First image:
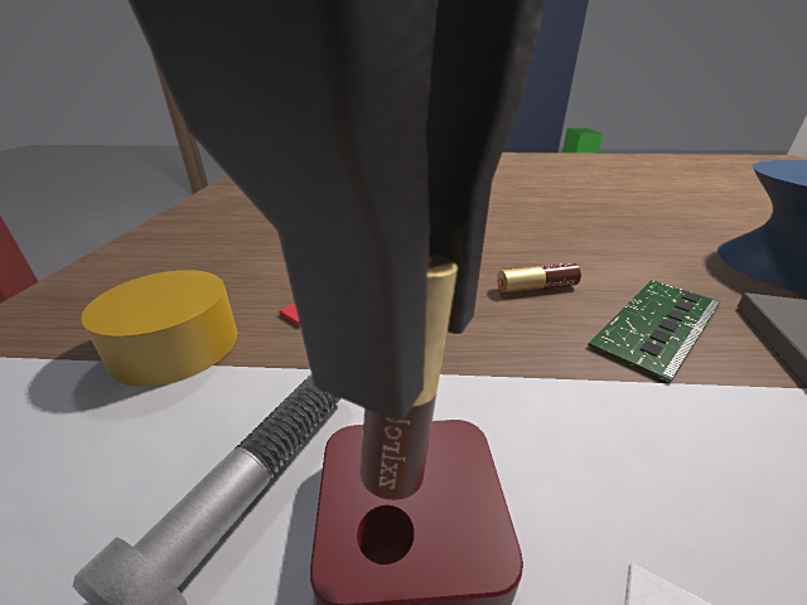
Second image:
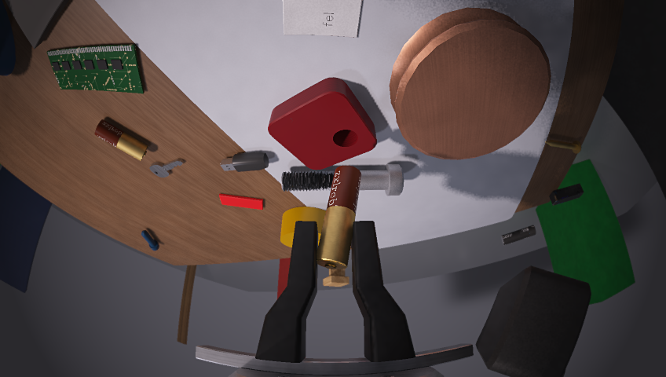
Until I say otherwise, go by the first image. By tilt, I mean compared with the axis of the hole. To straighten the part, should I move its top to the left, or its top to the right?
Top to the left
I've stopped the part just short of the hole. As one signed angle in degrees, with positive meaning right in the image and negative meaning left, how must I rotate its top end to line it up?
-6°
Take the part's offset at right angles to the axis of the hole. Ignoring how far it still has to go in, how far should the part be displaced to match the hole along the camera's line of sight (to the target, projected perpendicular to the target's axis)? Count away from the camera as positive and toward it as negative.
+1.6 mm
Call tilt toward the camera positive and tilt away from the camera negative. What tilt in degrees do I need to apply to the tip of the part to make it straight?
-9°
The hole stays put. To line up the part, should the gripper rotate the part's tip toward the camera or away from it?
Rotate the tip 9° away from the camera.
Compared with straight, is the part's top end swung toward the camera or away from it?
The top end is swung away from the camera.
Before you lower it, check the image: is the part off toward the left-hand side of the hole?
No
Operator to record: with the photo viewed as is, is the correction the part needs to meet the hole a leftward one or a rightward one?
Leftward
